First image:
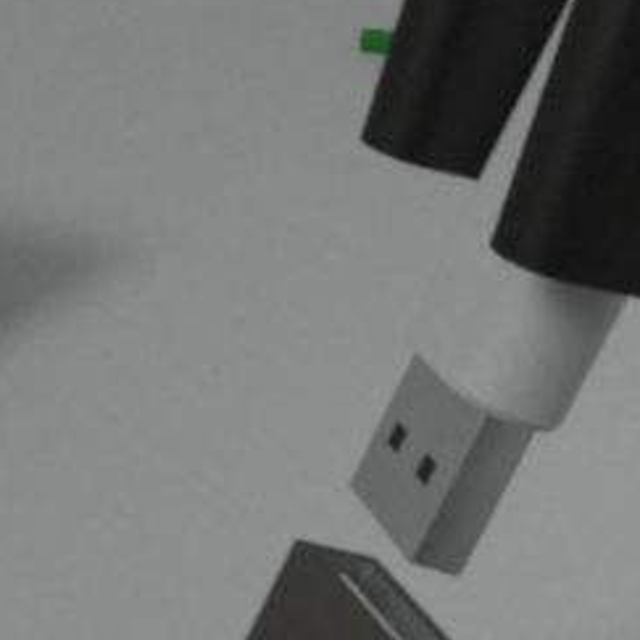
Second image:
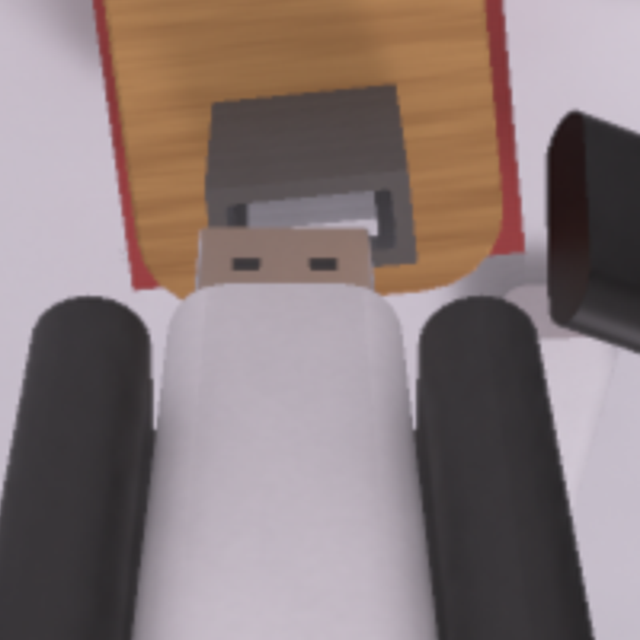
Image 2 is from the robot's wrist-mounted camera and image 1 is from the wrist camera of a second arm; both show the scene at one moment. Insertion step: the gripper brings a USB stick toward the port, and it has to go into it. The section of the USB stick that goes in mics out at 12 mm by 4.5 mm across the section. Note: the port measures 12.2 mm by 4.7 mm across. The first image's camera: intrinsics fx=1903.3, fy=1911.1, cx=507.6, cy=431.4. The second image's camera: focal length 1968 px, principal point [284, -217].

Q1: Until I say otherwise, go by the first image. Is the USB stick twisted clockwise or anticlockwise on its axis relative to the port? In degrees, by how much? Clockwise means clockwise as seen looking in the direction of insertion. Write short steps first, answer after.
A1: Across its tip, its midline runs from [375, 523] to [427, 539]
Matched to the port, that would run from [377, 525] to [426, 537]
So it's rolled about 6° clockwise
So: Clockwise, 6 deg
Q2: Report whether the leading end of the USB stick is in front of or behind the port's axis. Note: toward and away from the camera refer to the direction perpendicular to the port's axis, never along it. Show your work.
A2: The first image: tip at [401, 531], port at [382, 600]
The second image: tip at [284, 255], port at [311, 227]
Let g be the gap along the axis, d the offset away from the first image's camera, and s the offset to the right in the first image
s ≈ -1.0 mm
In the first image it looks 4.9 mm out along the axis: 0.95 g + 0.32 d = 4.9
In the second image it looks -2.0 mm across the axis (right is positive): -0.82 d + 0.57 s = -2.0
Solving: g = 4.6 mm, d = 1.7 mm
So: Behind
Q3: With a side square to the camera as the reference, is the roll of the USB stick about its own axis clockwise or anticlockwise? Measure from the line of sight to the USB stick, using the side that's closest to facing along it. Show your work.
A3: Across its tip, its midline runs from [375, 523] to [427, 539]
Square to the camera, that would run from [373, 516] to [430, 545]
So it's rolled about 33° anticlockwise
So: Anticlockwise
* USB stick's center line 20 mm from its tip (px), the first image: [530, 281]
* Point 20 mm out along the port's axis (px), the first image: [510, 352]
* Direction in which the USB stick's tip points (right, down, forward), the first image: [-0.45, 0.87, 0.22]
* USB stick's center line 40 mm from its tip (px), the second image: [284, 617]
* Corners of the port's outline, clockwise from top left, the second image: [224, 205], [391, 189], [397, 248], [232, 264]
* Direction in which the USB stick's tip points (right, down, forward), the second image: [0.00, -0.23, 0.97]
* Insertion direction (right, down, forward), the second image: [0.00, -0.23, 0.97]
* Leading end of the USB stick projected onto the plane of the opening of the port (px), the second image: [284, 226]
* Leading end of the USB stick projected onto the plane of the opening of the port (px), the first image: [373, 586]
